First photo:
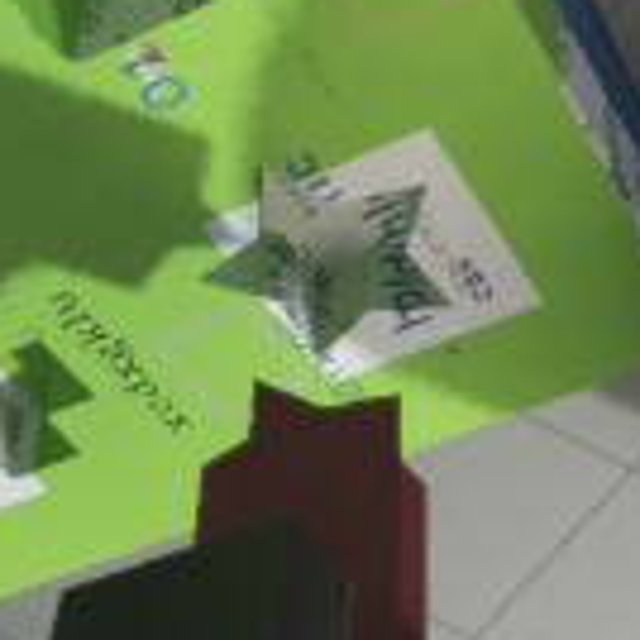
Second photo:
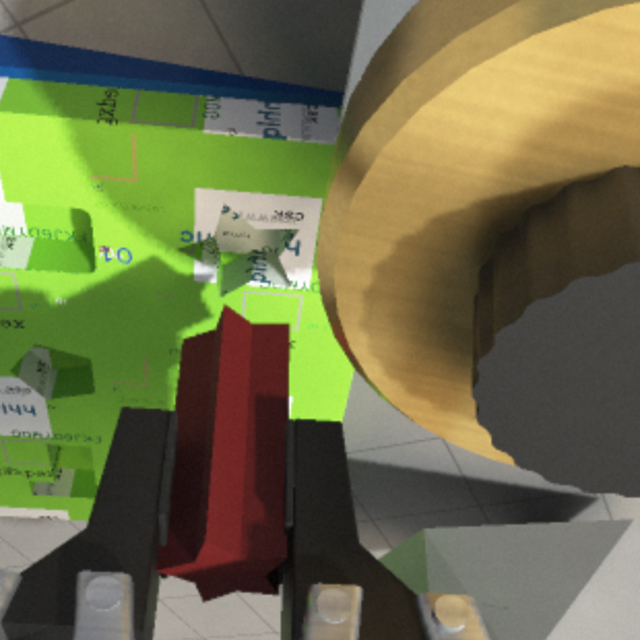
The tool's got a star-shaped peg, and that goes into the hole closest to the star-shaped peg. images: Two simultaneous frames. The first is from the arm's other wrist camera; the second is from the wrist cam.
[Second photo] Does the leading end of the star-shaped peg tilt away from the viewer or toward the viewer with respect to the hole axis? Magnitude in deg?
0°
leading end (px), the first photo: [318, 452]
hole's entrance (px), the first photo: [330, 262]
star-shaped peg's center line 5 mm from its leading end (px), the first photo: [316, 499]
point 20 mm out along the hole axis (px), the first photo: [322, 429]
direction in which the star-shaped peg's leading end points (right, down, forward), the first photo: [0.00, -0.79, 0.62]
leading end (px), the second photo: [240, 343]
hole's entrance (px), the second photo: [242, 254]
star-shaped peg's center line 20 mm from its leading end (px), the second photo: [234, 436]
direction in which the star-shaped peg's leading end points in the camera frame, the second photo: [0.01, -0.78, 0.62]
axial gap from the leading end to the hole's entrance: 21.7 mm
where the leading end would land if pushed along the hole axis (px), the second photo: [246, 258]
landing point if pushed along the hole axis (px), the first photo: [327, 270]
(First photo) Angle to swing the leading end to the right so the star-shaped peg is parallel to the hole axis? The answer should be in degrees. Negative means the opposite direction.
0
